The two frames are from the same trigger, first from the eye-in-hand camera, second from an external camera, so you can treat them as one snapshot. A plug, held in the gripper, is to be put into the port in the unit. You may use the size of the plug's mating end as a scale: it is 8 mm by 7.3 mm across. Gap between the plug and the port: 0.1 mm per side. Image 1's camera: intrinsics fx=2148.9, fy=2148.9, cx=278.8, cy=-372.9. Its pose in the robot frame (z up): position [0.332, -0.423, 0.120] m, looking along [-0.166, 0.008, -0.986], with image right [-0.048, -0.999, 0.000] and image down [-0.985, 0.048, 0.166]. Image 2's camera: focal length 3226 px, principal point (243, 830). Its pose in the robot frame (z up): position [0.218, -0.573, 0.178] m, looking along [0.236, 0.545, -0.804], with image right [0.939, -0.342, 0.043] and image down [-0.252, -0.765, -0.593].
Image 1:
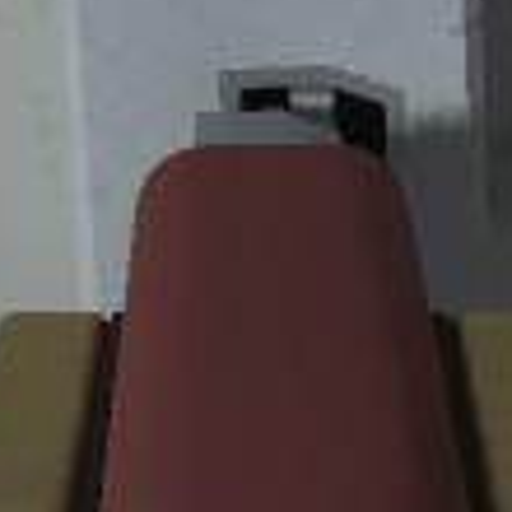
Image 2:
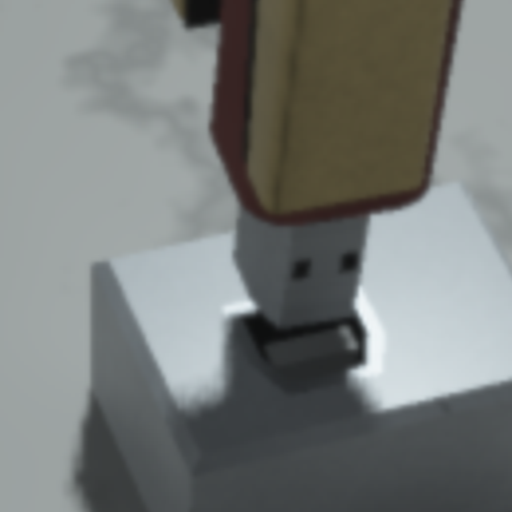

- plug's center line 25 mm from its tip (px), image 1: (277, 426)
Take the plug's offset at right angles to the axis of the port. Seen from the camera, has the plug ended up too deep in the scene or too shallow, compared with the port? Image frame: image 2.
Too deep
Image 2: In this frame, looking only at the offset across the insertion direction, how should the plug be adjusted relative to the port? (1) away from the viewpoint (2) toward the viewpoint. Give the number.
2
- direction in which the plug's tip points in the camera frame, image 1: [-0.02, -0.13, 0.99]
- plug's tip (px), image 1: (268, 184)
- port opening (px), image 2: (311, 338)
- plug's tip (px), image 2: (300, 288)
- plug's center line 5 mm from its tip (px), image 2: (308, 236)
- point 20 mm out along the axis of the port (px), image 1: (322, 350)
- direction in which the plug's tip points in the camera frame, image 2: [-0.09, 0.59, 0.81]
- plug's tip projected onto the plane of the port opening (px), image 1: (268, 163)
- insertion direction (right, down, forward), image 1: [0.00, -0.17, 0.99]
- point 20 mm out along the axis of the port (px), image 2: (329, 121)
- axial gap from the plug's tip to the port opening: 0.003 m
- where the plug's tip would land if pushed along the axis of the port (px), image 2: (298, 315)
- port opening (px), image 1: (314, 159)
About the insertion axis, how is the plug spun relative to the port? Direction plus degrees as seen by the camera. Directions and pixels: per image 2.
CW 2.8°
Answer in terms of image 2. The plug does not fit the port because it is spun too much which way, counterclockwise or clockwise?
clockwise
